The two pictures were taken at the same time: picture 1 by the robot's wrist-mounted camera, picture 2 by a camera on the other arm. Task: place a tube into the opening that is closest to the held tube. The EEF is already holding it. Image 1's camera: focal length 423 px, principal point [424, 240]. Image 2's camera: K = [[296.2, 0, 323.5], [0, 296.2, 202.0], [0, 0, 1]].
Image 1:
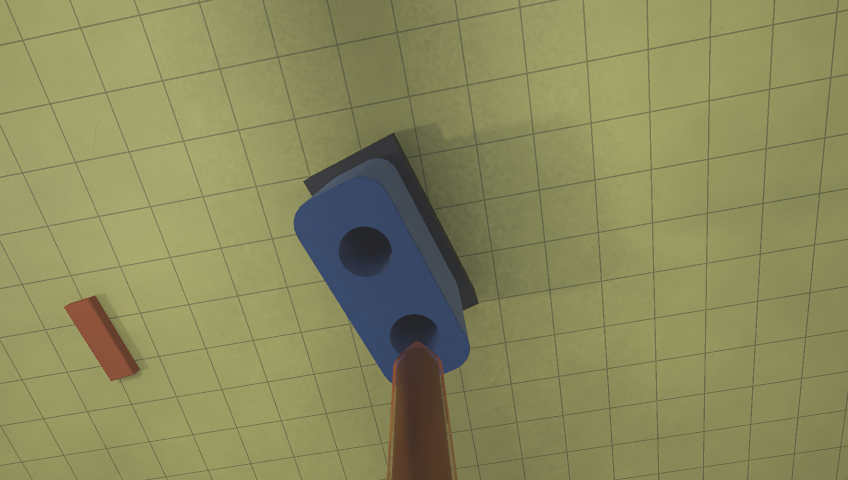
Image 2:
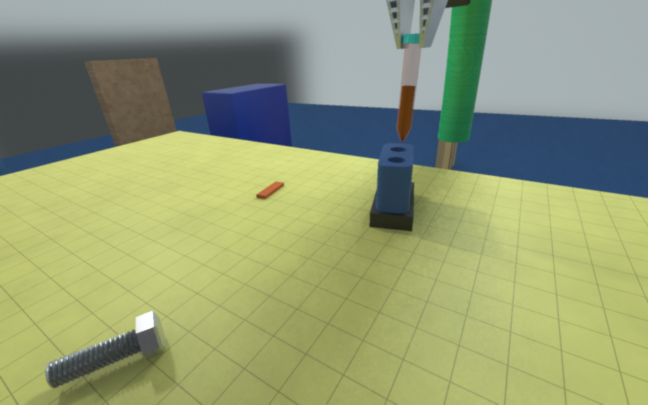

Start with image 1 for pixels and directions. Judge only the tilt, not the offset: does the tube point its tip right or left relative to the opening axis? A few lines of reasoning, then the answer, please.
Tip at [417, 346]
50 mm back along its center line: [421, 468]
If it were straight, that would be at [414, 472]
The difference has a component of 7.0 px right
At about 4.68 px/mm, that's 7.0 / 4.68 = 1.5 mm
Its tail end leans asin(1.5 / 50) = 2° that way, so its tip points left
=> Left
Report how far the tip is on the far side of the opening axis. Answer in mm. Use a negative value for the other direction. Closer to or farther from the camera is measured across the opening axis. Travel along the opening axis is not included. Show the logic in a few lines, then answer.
Image 1: tip at [417, 346], opening at [414, 336]
Image 2: tip at [402, 141], opening at [396, 159]
Let g be the gap along the axis, d the offset away from image 1's camera, and s the offset to the right in image 1
s ≈ 1.0 mm
In image 1 it looks 3.0 mm out along the axis: 0.51 g + 0.86 d - 0.01 s = 3.0
In image 2 it looks 19.3 mm out along the axis: 0.95 g - 0.28 d - 0.17 s = 19.3
Solving: g = 18.3 mm, d = -7.4 mm
=> -7.4
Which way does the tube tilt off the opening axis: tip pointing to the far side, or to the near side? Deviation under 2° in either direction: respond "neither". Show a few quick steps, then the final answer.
Tip at [417, 346]
50 mm back along its center line: [421, 468]
If it were straight, that would be at [414, 472]
The difference has a component of 4.2 px to the near side
At about 3.7 px/mm, that's 4.2 / 3.7 = 1.1 mm
Its tail end leans asin(1.1 / 50) = 1° that way, so its tip points to the far side
=> neither
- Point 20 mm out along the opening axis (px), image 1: [413, 368]
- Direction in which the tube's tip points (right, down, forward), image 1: [-0.03, -0.28, 0.96]
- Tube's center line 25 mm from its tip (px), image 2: [405, 116]
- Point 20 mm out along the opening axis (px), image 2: [397, 141]
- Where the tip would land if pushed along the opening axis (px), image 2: [401, 158]
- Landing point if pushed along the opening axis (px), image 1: [417, 319]
